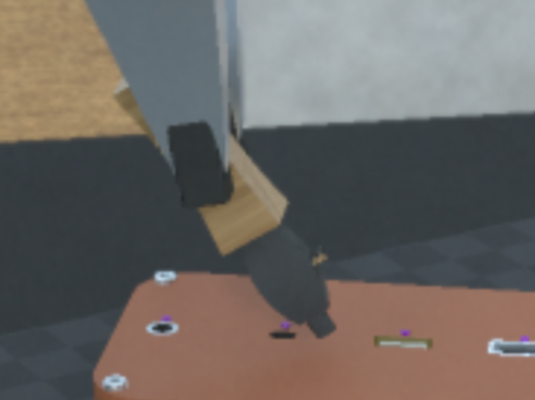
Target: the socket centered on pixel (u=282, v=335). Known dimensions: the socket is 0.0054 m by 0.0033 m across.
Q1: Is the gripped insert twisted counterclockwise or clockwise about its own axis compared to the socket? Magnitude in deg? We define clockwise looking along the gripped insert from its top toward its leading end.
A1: Hard to tell from this view: somewhere between 18° clockwise and 40° counterclockwise. A closer look or another angle would help.

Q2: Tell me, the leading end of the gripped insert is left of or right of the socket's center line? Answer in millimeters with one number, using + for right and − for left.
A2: 9.1

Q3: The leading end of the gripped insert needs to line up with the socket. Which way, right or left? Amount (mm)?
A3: Left, 9.1 mm

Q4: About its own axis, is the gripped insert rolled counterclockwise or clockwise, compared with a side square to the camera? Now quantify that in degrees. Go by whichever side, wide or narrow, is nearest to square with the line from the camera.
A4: Unclear from this view: probably between 66° clockwise and 8° clockwise. I'd look again from closer, or from another side.

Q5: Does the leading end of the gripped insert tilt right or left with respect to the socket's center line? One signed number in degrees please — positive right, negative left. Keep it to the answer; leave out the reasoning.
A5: 33

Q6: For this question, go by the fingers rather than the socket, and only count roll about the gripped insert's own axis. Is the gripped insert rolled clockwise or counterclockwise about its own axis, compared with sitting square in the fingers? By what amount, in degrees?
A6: Unclear from this view: somewhere between 44° clockwise and 14° counterclockwise. I'd look again from closer, or from another side.

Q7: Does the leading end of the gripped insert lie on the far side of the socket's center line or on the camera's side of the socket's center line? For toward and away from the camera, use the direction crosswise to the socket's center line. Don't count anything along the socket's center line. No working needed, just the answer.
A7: Camera's side

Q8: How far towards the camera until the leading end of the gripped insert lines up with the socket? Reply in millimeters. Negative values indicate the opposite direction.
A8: -6.1

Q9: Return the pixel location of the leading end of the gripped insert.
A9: (327, 333)

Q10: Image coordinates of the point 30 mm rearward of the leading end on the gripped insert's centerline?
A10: (246, 216)

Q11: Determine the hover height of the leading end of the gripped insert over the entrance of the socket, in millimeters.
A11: 3.2 mm

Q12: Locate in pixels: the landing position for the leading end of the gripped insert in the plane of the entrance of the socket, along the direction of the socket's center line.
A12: (327, 347)
